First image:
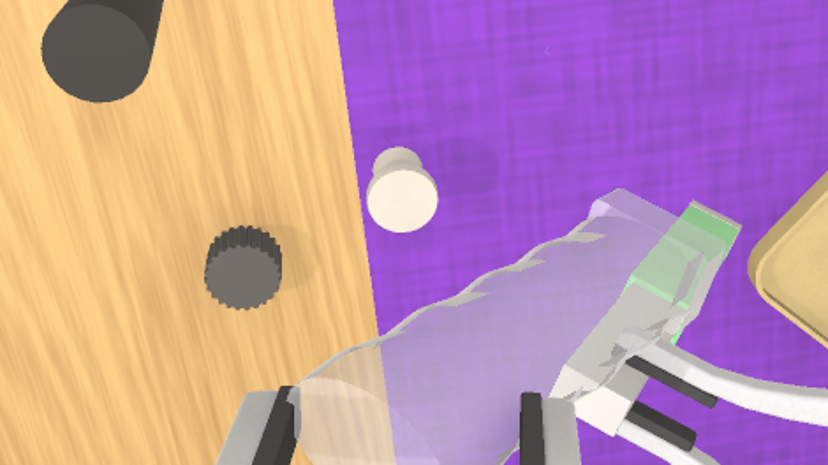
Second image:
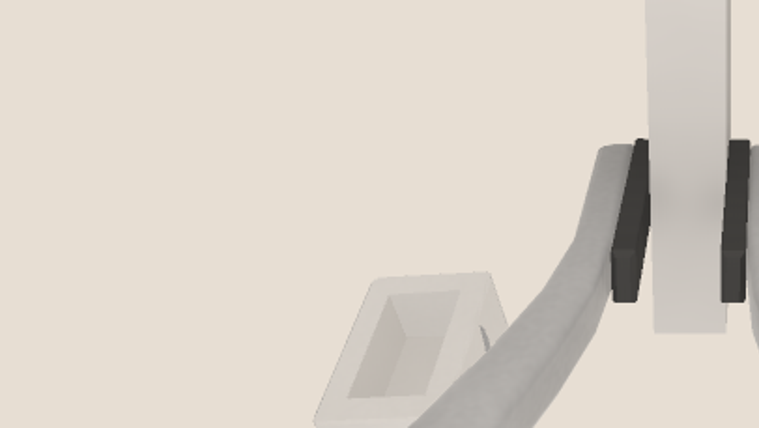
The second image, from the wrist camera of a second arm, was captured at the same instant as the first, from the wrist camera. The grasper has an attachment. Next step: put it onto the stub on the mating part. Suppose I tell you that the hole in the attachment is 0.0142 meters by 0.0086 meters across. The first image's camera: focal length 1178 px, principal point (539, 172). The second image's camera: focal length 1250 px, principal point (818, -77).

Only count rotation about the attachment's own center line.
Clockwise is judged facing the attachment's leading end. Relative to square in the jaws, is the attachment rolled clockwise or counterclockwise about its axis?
Counterclockwise

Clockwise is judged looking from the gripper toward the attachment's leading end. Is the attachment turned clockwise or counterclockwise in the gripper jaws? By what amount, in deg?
17° clockwise

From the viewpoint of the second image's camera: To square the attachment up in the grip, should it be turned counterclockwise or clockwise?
Clockwise

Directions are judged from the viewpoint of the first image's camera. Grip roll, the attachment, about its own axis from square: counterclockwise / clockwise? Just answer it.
Clockwise
